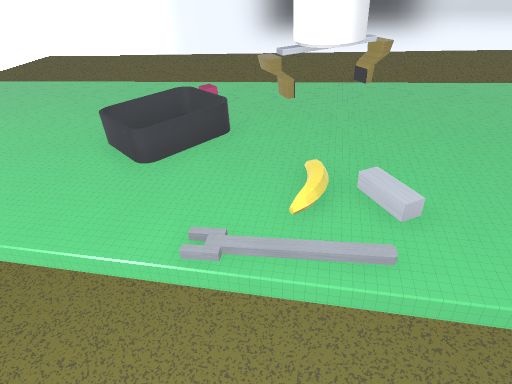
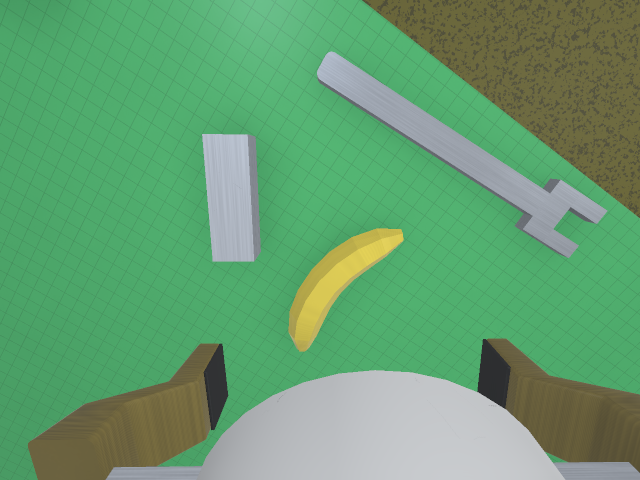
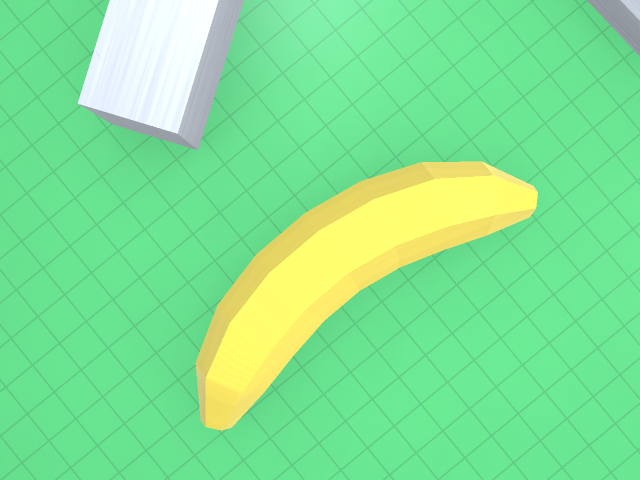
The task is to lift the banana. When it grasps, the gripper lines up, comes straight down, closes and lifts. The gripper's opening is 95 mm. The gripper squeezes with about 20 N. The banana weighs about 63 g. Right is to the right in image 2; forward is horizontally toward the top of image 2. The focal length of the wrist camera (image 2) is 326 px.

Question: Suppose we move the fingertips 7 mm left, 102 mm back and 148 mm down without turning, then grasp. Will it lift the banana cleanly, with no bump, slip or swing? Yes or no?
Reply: No

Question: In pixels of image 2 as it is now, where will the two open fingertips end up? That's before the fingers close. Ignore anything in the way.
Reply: (274, 364) and (380, 363)

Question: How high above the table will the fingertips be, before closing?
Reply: 9 mm

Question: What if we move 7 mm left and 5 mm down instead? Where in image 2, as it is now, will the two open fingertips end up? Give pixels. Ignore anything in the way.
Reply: (211, 362) and (456, 358)

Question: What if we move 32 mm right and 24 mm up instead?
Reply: (308, 421) and (626, 417)

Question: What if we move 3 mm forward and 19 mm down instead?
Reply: (238, 335) and (459, 331)

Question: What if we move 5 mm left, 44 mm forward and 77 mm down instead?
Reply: (251, 218) and (417, 214)

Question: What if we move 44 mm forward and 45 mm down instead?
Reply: (246, 229) and (446, 225)

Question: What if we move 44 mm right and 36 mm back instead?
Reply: (339, 449) and (578, 446)

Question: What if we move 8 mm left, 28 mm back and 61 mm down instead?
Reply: (246, 345) and (410, 342)

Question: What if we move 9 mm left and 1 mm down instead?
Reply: (202, 367) and (453, 363)
